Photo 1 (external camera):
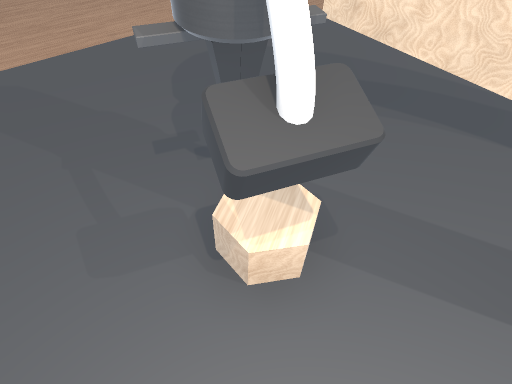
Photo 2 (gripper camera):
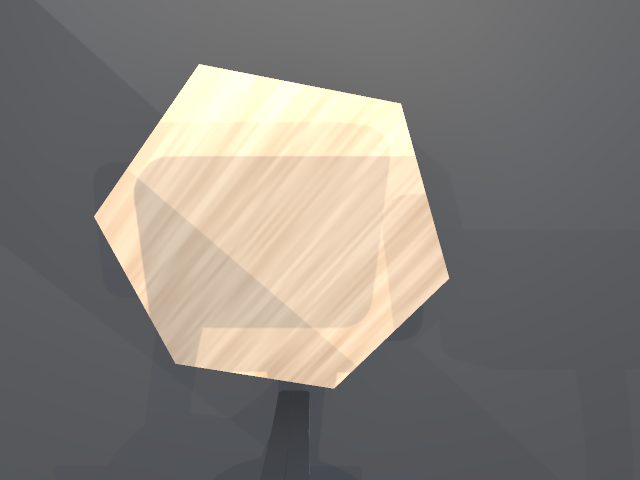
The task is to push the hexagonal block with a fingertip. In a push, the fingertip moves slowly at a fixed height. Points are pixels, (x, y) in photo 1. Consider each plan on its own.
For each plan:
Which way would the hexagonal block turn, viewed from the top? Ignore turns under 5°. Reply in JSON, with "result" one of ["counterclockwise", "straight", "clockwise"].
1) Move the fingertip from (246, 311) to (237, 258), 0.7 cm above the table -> {"result": "clockwise"}
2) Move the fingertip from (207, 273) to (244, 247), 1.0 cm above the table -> {"result": "straight"}
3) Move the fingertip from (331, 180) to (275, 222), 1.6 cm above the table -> {"result": "straight"}
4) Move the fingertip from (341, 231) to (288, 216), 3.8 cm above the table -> {"result": "straight"}
